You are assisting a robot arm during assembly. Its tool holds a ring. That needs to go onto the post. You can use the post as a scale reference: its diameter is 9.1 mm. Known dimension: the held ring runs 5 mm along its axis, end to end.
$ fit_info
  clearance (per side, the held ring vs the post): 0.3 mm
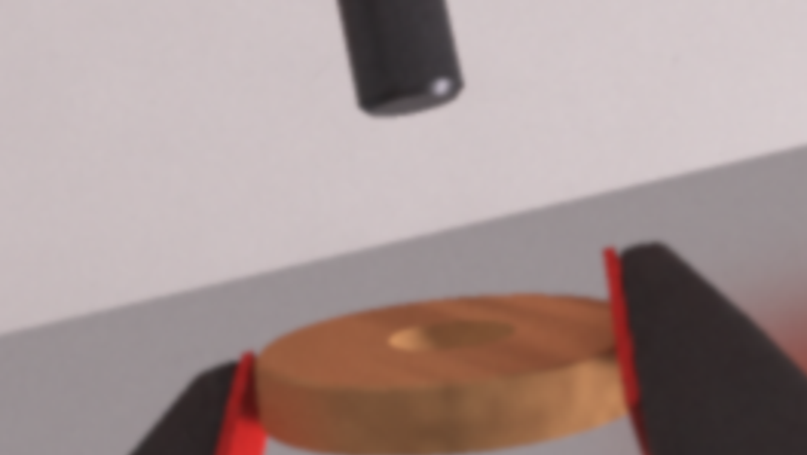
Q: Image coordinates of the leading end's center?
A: (452, 334)

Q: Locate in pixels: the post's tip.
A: (413, 105)

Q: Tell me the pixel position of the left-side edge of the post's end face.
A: (368, 115)

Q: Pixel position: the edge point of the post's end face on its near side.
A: (411, 97)

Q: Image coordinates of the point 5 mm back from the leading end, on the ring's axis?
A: (458, 399)

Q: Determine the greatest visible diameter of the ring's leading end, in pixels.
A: 395 px

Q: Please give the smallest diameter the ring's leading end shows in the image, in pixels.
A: 84 px

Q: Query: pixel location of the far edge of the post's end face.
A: (414, 113)

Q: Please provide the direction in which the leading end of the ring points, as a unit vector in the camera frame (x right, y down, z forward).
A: [-0.09, -1.00, -0.03]

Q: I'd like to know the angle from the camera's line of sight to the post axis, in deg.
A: 79°

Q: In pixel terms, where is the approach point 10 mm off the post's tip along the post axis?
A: (437, 224)

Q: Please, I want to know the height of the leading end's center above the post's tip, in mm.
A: 19.3 mm

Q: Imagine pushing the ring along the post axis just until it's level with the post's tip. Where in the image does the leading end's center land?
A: (402, 90)

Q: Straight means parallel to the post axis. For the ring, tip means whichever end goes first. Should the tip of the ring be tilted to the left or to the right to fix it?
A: The tip should be tilted to the left.

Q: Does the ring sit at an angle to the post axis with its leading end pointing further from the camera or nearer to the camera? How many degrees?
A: Nearer, 16°

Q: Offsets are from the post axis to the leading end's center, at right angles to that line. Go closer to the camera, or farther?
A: Farther.

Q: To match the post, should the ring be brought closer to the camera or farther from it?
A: Farther

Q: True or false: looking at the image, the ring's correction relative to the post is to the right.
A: True

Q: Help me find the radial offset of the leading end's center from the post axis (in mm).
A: 7.1 mm
